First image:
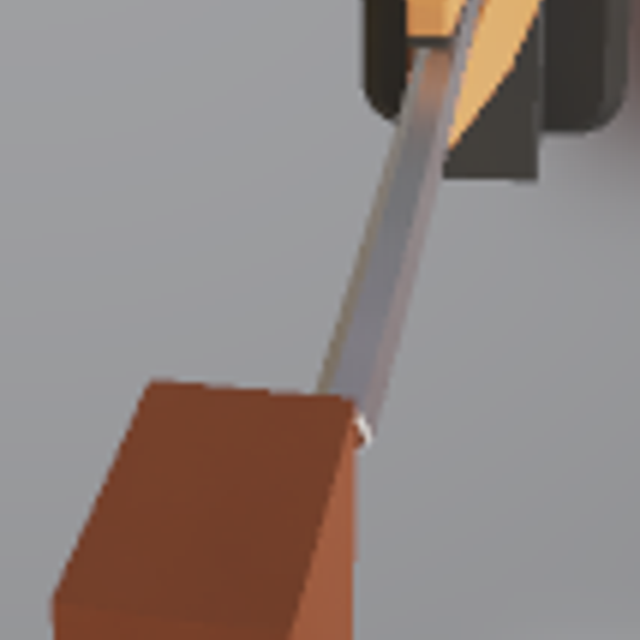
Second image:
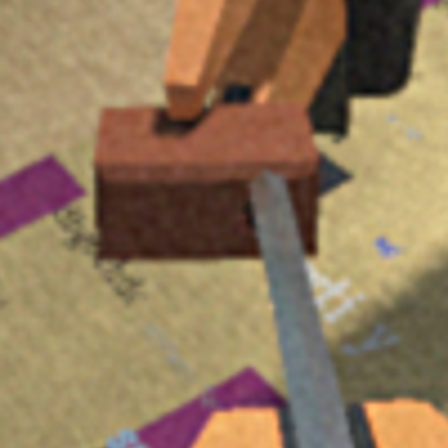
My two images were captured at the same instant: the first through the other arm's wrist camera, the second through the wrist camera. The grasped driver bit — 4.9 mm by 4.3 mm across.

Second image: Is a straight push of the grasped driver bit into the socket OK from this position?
No. Twist the grasped driver bit 21.2 deg counterclockwise, as seen from its back end. Shift the grasped driver bit 1.0 mm left and 4.1 mm to the far side. Then push it straight in.
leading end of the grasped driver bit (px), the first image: [337, 435]
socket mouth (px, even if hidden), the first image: [269, 455]
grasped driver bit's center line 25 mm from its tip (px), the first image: [394, 237]
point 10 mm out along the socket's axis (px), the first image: [297, 369]
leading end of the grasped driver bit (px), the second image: [267, 188]
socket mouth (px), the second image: [263, 211]
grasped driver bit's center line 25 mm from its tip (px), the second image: [287, 276]
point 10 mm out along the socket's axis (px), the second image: [269, 245]
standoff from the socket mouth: 2.4 mm
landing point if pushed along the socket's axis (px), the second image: [266, 180]
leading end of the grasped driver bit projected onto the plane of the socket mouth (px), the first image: [331, 457]
